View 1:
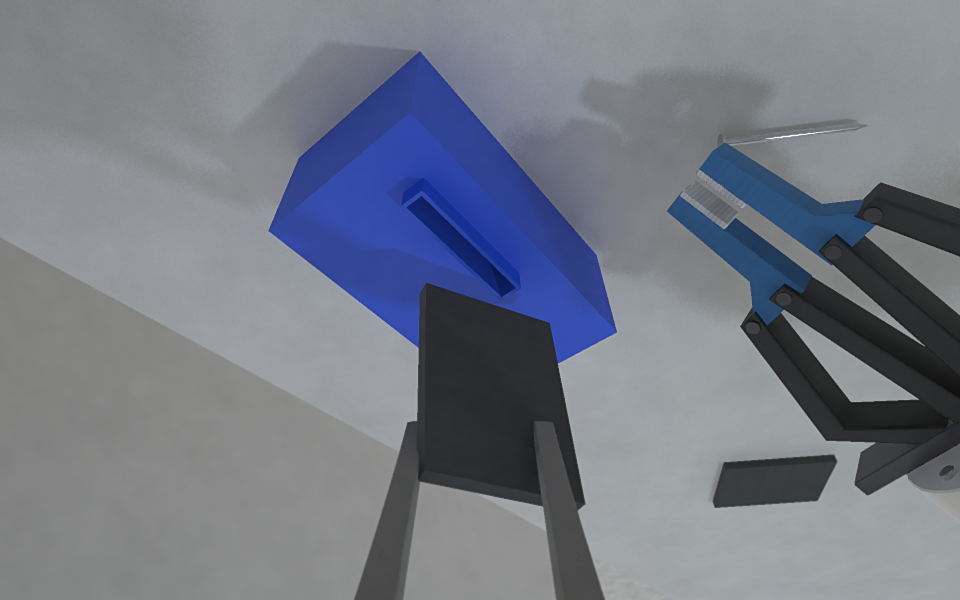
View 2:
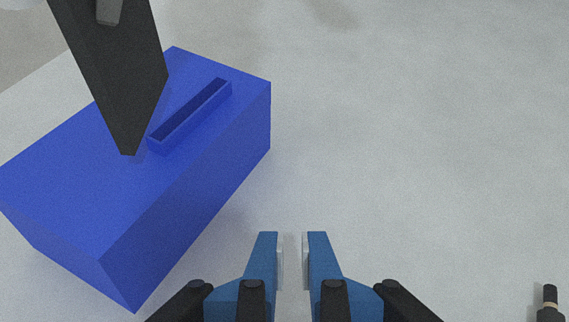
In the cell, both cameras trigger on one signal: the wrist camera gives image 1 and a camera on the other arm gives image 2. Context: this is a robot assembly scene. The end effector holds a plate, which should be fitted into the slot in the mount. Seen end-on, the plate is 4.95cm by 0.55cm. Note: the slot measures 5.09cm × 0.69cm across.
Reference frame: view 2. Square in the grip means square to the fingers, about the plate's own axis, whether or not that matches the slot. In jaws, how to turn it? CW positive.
-27°
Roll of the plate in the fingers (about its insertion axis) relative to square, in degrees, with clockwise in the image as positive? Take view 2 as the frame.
27°
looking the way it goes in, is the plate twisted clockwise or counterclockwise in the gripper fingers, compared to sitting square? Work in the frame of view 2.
clockwise
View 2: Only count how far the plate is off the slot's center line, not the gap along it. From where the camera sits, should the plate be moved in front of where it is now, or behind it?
behind
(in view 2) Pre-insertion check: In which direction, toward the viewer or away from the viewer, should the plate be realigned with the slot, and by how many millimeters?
Away from the viewer, 9 mm
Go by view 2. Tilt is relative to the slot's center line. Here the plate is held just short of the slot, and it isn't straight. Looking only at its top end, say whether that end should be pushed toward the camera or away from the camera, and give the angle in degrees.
Away from the camera, 2°
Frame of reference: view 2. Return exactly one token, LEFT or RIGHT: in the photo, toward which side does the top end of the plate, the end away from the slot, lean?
LEFT
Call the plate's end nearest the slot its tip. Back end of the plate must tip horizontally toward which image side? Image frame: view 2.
Right
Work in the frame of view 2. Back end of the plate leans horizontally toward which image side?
Left
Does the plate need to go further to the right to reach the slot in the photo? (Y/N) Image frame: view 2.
Y
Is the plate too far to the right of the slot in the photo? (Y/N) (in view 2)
N
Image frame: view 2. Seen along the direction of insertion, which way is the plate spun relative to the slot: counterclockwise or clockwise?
It's spun counterclockwise.
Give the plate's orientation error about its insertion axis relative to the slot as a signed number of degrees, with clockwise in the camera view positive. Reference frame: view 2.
-24°
